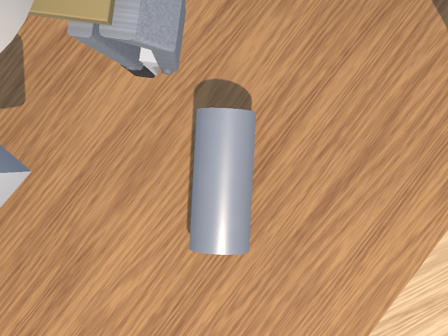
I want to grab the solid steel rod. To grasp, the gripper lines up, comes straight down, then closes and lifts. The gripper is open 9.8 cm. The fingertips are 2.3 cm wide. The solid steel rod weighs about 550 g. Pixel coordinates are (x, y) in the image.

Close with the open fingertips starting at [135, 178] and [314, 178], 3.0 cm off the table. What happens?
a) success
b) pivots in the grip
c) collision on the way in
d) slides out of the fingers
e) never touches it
d
